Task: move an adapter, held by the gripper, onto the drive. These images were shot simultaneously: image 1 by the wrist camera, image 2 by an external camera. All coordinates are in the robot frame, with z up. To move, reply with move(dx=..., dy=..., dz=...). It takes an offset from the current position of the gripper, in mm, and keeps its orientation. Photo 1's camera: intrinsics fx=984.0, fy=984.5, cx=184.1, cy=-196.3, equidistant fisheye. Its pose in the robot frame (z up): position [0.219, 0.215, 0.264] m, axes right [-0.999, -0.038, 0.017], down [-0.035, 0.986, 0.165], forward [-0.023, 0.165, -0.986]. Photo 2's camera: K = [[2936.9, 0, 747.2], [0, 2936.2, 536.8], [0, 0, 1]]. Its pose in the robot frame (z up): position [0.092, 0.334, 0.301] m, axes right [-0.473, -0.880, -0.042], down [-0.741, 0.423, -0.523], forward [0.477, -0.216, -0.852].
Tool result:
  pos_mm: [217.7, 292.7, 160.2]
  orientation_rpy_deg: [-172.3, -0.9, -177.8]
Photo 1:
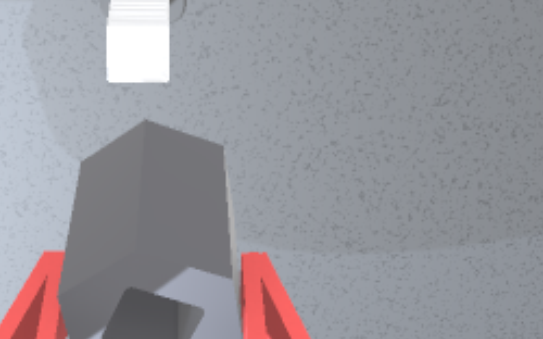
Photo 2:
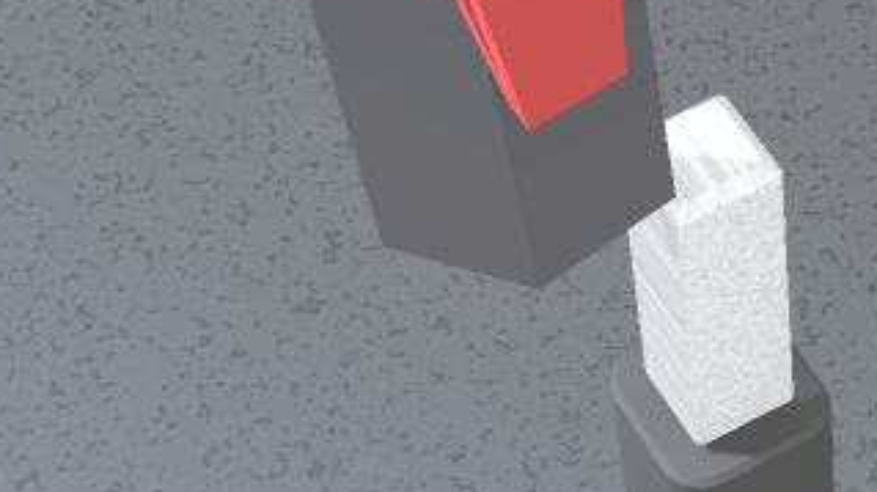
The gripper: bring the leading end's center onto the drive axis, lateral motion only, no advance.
move(dx=3.6, dy=-15.3, dz=0.0)
